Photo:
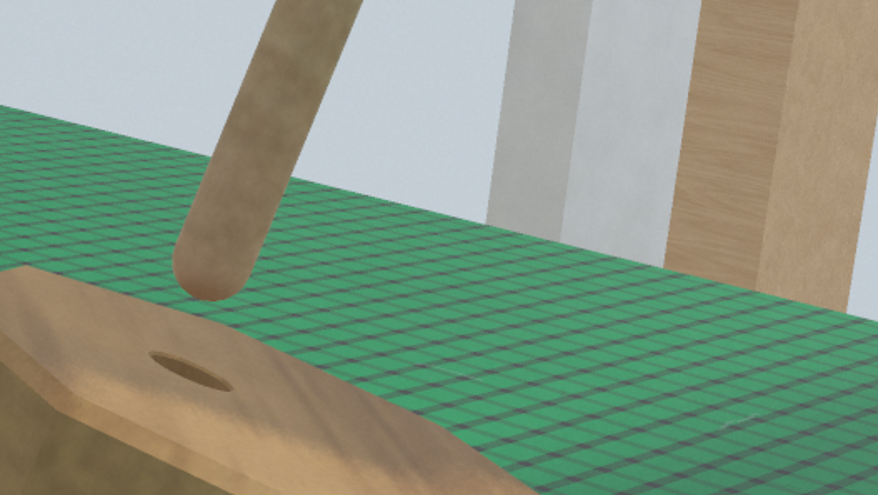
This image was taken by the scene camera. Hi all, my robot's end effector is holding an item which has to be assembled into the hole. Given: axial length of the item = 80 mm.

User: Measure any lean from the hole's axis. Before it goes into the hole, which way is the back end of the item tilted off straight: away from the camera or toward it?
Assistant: The back end is tilted 3° away from the camera.

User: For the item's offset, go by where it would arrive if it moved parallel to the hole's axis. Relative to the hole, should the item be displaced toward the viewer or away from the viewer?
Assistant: Toward the viewer

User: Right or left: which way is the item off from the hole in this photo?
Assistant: It's off to the left.
